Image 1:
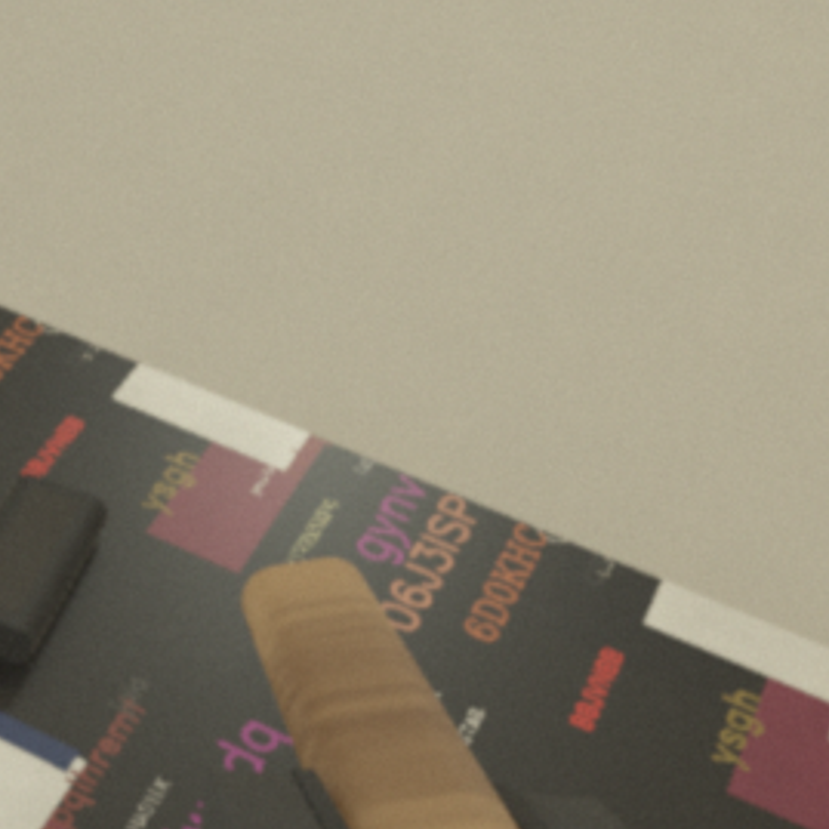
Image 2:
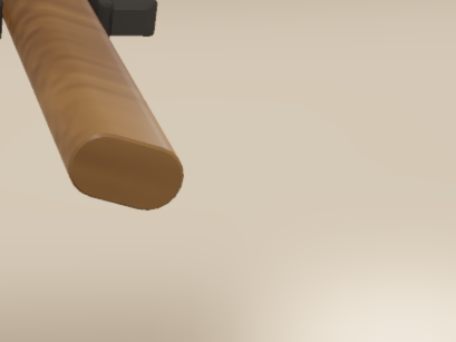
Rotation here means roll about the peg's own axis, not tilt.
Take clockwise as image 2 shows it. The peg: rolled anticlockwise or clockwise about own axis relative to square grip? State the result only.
clockwise
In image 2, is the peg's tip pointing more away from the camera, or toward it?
toward
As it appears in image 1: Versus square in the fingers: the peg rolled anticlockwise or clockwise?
anticlockwise
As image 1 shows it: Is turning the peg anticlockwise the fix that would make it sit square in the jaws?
no
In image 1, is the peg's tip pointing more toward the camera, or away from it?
away
